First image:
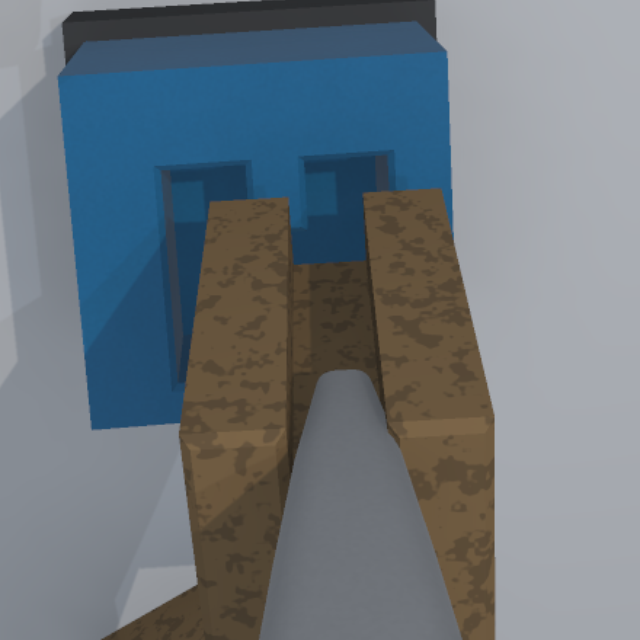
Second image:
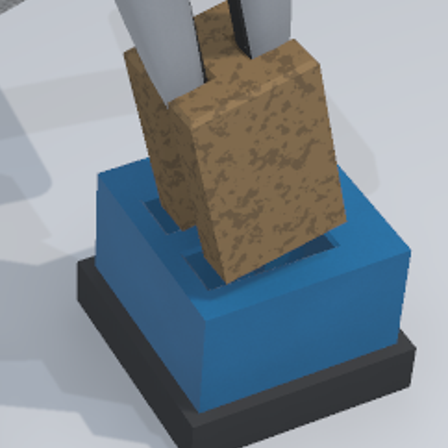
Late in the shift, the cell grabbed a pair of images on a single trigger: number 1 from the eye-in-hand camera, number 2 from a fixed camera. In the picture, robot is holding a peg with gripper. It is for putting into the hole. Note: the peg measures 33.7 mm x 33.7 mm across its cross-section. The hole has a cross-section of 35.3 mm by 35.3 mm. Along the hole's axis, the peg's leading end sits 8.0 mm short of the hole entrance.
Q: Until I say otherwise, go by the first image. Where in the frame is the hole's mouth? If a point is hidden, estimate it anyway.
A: (281, 272)

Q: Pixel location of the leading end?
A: (331, 289)

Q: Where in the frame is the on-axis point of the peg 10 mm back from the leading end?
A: (333, 327)

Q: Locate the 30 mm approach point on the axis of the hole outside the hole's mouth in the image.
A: (289, 349)

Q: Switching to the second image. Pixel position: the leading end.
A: (253, 216)

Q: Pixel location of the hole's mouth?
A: (238, 221)

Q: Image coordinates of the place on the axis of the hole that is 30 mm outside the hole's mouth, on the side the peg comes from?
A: (245, 131)

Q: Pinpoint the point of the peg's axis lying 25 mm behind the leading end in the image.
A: (237, 145)

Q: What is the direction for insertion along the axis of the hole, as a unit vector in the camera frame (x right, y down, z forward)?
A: [0.04, 0.71, 0.71]

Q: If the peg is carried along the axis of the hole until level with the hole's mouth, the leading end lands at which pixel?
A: (251, 240)

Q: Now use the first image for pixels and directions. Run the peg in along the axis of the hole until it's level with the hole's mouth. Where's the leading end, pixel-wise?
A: (327, 271)

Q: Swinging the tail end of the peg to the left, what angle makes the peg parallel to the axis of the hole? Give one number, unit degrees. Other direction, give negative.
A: -4

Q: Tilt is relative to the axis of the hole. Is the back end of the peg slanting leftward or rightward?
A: It slants leftward.

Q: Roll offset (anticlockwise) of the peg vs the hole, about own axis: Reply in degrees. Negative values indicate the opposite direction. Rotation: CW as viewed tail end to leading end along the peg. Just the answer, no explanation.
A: 1

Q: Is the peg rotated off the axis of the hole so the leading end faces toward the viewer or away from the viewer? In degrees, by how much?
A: 11° toward

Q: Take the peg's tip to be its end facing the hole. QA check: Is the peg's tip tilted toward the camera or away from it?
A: The tip is tilted 11° toward the camera.

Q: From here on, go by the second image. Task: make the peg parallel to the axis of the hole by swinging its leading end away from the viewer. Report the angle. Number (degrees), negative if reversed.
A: -3

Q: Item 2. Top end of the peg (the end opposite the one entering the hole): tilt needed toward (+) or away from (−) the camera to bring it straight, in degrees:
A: -3°
